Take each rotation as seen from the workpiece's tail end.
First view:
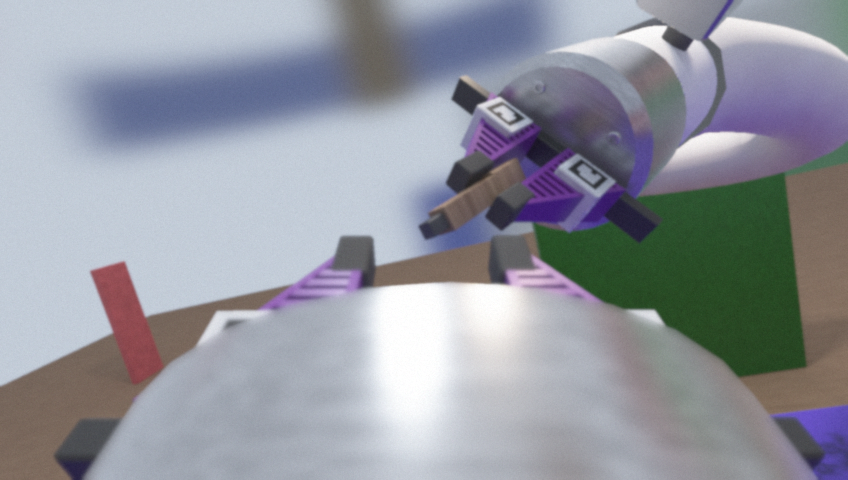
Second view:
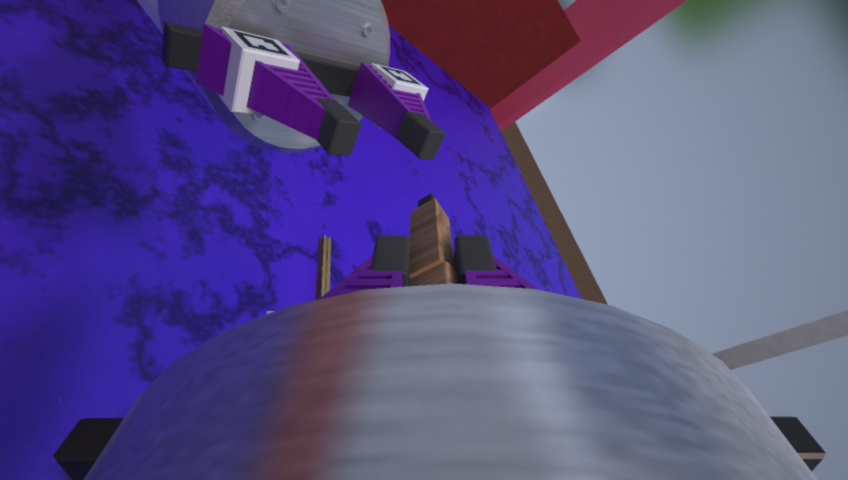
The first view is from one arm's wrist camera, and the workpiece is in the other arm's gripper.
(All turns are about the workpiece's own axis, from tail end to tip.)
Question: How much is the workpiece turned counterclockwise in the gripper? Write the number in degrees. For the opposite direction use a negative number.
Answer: 32
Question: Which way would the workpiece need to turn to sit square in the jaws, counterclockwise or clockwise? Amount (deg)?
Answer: Clockwise, 32°
